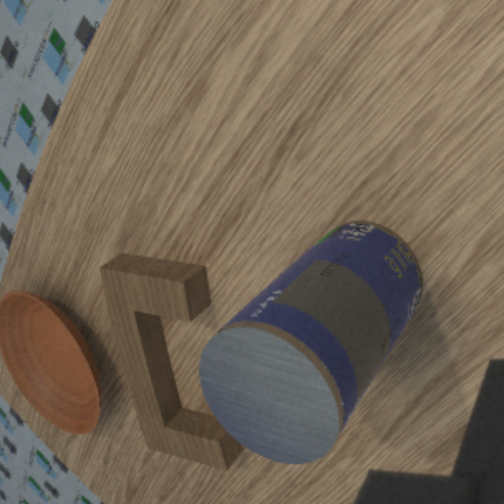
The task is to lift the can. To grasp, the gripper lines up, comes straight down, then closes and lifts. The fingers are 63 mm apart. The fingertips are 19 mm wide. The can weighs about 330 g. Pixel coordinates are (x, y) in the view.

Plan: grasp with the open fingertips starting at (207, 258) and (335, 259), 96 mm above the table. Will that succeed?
No.
